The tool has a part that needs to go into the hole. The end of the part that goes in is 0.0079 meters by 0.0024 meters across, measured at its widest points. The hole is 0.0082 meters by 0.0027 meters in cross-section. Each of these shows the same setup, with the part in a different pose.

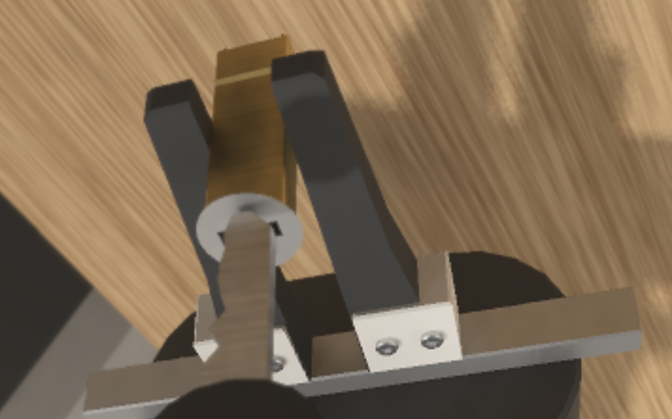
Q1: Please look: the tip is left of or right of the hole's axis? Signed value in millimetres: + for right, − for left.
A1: -0.8

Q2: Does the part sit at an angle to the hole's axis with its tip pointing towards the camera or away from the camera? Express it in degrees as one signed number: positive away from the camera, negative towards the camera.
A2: 0

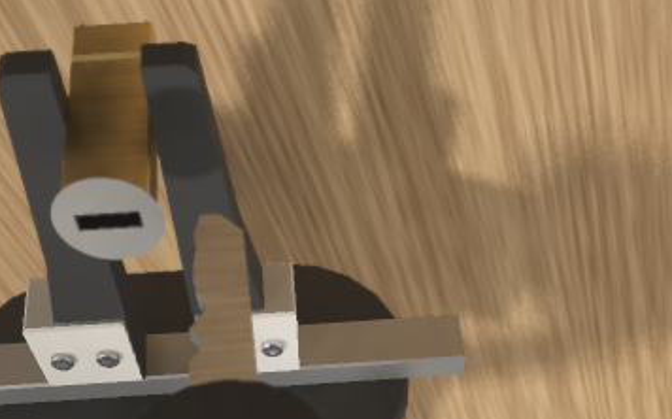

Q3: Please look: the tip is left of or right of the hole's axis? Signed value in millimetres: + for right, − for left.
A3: +12.5

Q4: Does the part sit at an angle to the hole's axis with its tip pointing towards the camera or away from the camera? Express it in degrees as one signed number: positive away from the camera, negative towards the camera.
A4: +1
